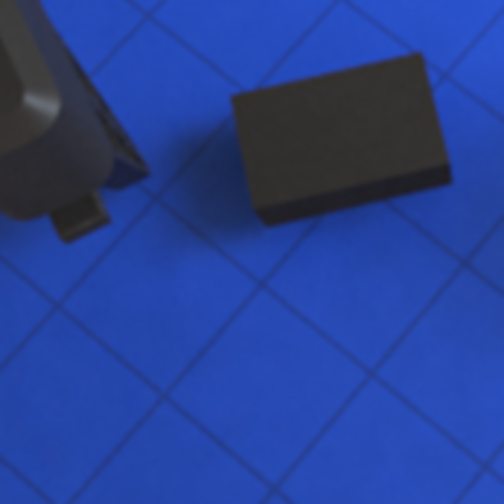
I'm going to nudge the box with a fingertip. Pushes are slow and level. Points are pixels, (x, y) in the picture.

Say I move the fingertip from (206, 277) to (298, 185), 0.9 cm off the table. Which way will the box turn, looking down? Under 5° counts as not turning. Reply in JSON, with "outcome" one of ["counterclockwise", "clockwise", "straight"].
{"outcome": "straight"}
